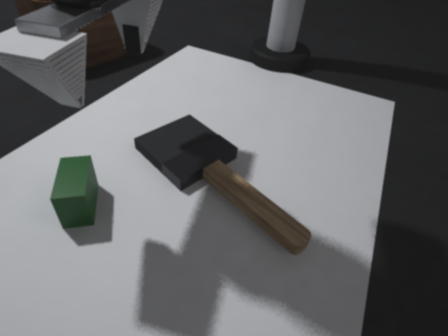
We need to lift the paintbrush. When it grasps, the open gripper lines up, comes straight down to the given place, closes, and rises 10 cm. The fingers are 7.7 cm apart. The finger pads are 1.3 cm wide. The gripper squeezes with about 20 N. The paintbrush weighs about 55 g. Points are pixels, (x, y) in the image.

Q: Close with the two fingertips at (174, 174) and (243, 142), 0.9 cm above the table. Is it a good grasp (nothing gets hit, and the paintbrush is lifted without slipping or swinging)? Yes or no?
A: No
